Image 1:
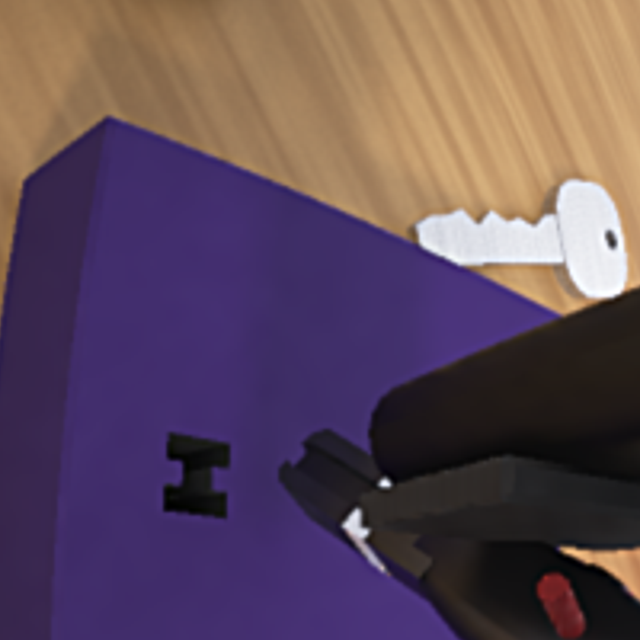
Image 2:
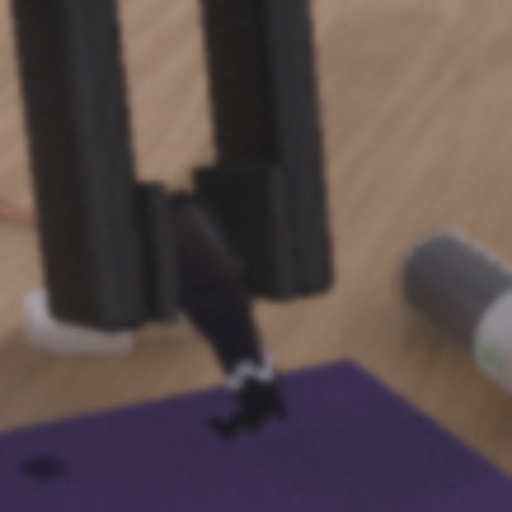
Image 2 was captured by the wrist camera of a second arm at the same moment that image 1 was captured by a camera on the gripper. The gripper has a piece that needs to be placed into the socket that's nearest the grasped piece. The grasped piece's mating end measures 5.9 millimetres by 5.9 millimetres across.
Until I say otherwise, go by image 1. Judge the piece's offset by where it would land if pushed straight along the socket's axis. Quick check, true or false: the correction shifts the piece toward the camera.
True
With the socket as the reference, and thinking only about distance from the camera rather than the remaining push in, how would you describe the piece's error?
Further from the camera than the target
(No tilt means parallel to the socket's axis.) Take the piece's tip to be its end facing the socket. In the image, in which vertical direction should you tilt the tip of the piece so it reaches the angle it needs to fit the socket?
Down
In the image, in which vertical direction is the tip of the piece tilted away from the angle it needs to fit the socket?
Up
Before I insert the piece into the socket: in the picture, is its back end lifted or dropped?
Dropped
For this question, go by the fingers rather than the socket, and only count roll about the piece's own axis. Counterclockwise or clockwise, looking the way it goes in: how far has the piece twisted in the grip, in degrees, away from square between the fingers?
clockwise, 26 degrees
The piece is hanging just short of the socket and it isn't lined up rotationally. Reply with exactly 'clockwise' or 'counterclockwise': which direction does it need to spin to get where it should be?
counterclockwise
